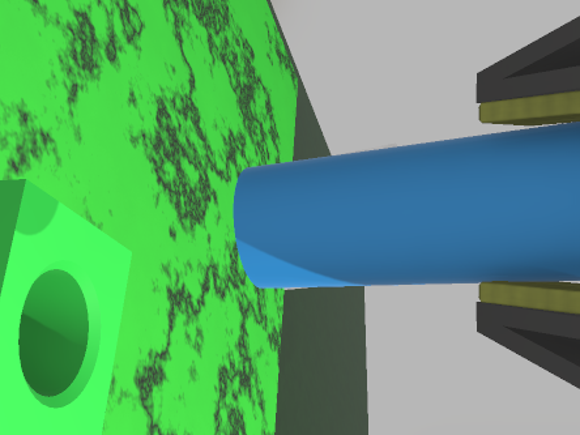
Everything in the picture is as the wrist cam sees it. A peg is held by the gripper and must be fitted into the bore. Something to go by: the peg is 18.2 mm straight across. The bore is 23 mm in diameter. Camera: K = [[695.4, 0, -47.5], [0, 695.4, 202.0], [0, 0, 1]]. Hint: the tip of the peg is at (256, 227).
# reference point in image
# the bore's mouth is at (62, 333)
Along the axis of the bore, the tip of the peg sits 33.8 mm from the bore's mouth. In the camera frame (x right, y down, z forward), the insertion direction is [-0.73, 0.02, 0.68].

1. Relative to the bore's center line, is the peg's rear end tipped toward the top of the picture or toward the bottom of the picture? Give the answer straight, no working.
up
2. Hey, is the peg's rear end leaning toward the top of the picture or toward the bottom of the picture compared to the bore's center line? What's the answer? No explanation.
up
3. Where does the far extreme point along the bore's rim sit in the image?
(96, 331)
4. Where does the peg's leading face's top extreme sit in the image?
(252, 168)
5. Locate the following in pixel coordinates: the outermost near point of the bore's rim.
(24, 334)
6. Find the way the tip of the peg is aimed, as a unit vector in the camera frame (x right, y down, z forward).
[-0.73, 0.11, 0.67]
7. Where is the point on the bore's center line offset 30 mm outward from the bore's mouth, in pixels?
(229, 353)
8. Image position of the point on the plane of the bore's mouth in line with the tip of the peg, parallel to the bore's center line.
(66, 227)
